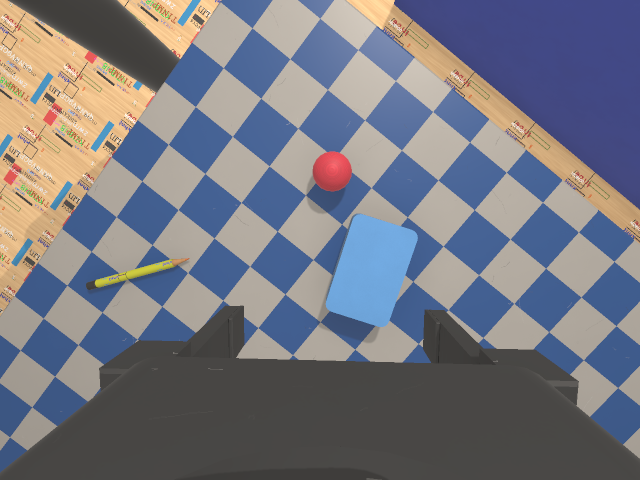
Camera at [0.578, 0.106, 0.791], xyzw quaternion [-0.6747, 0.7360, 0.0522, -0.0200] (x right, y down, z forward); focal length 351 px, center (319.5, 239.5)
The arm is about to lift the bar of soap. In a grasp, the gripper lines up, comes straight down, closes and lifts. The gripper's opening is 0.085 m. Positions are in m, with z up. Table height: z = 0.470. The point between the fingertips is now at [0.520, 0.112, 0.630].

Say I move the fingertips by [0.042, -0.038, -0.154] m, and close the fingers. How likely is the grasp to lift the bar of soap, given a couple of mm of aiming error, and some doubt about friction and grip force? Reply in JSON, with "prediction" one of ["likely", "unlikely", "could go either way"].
{"prediction": "could go either way"}

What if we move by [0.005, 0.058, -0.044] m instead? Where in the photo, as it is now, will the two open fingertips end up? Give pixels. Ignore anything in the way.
[167, 300] and [306, 302]

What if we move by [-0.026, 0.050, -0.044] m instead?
[187, 347] and [324, 350]

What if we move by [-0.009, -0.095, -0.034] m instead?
[425, 307] and [580, 310]

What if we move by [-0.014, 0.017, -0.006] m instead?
[216, 349] and [386, 353]

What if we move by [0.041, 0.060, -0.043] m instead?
[156, 241] and [298, 243]

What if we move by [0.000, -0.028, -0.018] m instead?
[304, 309] and [468, 312]

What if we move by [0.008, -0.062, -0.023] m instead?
[367, 288] and [529, 290]
